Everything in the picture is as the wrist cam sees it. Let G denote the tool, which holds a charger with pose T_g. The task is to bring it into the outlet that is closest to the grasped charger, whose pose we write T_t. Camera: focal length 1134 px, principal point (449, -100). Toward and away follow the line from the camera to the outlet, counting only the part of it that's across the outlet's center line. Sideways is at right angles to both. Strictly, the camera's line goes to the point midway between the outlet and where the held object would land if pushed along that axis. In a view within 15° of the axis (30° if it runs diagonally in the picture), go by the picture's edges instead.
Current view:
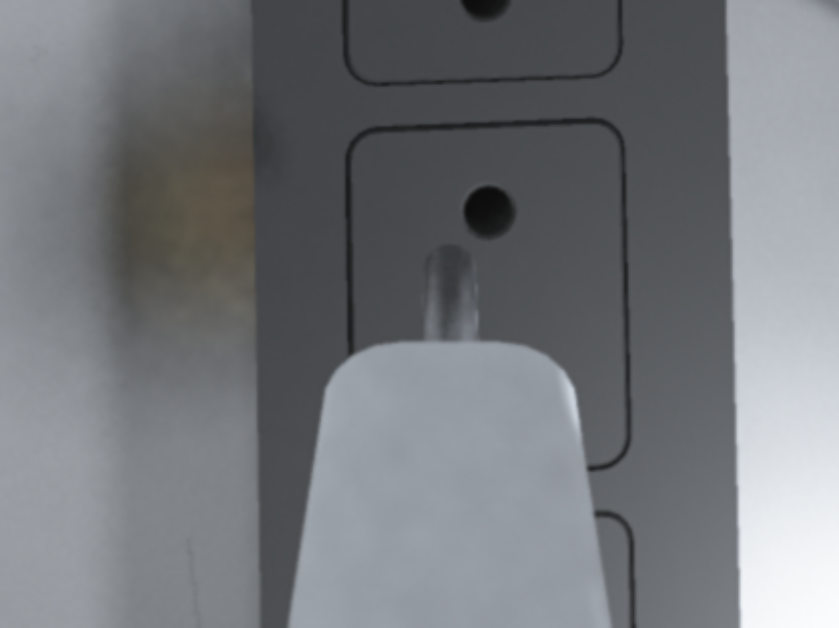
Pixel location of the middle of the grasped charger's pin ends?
(449, 359)
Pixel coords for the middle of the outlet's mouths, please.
(490, 300)
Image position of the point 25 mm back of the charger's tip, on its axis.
(449, 601)
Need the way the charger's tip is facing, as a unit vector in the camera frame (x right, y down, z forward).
[0.00, -0.25, 0.97]
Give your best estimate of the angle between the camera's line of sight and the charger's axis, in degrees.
37°
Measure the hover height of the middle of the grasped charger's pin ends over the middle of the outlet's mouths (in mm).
21.4 mm
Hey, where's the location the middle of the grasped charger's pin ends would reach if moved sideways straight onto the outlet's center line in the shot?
(530, 378)
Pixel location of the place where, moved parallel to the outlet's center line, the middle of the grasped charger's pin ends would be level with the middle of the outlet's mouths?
(423, 283)
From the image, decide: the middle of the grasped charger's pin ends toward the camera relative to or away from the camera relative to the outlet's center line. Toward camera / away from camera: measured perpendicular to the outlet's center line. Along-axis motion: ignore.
toward
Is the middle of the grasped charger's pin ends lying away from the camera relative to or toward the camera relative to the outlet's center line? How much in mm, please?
toward, 4.7 mm
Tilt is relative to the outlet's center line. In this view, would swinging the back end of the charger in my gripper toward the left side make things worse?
Yes
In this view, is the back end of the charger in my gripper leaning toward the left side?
Yes
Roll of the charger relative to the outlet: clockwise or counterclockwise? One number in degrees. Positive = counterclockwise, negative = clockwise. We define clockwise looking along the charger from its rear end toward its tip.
0
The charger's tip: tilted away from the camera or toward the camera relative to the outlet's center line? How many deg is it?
toward, 12°
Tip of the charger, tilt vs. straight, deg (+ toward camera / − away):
12°
